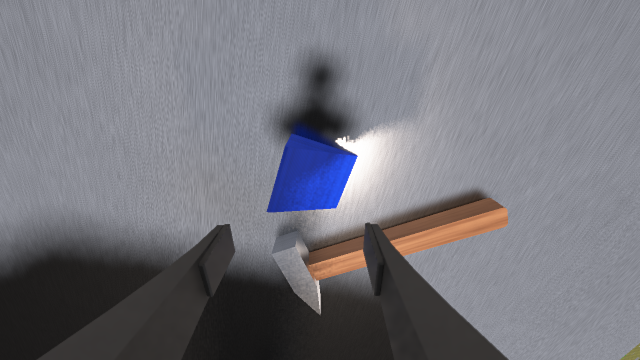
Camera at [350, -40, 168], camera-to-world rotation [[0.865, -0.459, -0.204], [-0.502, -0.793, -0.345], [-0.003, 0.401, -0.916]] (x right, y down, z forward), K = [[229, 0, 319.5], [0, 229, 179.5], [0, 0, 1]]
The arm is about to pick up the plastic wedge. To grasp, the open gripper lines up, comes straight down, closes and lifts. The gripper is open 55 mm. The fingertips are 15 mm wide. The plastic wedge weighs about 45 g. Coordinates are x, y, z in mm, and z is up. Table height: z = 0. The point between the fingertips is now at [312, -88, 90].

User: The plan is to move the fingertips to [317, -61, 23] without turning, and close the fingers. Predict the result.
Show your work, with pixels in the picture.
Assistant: Open fingertips: [248, 138] and [334, 137]
Their height above the table: 23 mm
Way in: clear.
The fingers overlap it by 13 mm from their tips.
They only catch its edge, so the first finger pushes it aside.
Answer: A finger catches its edge, and pushes it aside.

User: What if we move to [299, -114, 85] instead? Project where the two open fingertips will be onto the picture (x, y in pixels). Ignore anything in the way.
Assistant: [249, 279] and [362, 278]

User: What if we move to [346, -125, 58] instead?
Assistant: [339, 223] and [435, 222]
